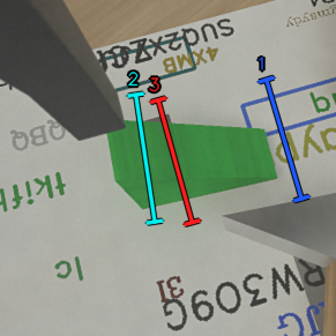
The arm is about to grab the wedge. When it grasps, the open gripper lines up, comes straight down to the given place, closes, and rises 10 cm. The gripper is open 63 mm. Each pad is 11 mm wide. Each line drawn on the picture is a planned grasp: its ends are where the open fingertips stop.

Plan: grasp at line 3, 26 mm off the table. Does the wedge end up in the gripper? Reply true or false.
true
